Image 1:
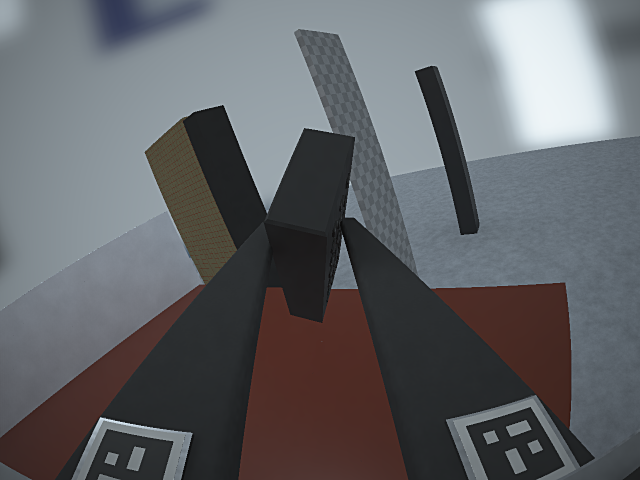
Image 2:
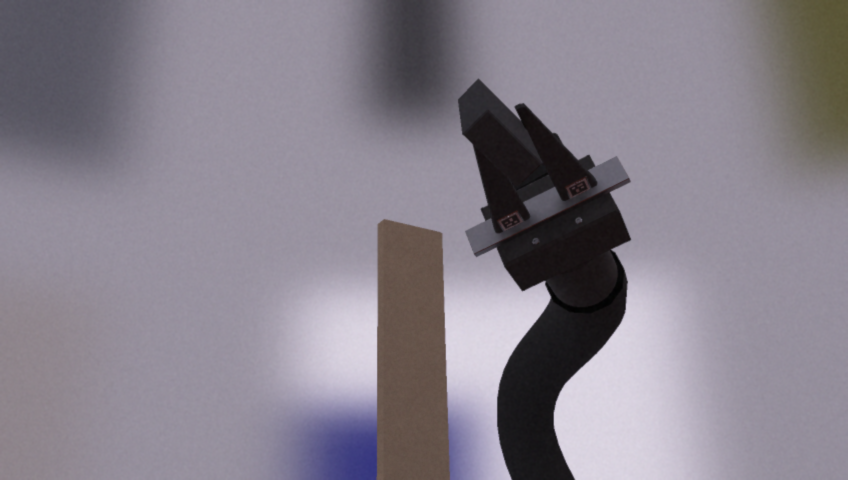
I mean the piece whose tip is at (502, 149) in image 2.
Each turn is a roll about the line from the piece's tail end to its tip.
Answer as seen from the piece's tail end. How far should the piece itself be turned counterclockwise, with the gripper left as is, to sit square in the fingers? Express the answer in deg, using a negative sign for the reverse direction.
18

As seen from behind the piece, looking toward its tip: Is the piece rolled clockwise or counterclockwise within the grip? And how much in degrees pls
Clockwise, 18°

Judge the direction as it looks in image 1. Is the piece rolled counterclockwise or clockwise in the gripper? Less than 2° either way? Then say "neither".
Clockwise

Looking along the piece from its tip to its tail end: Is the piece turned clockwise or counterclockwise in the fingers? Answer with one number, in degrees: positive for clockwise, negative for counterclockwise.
-18
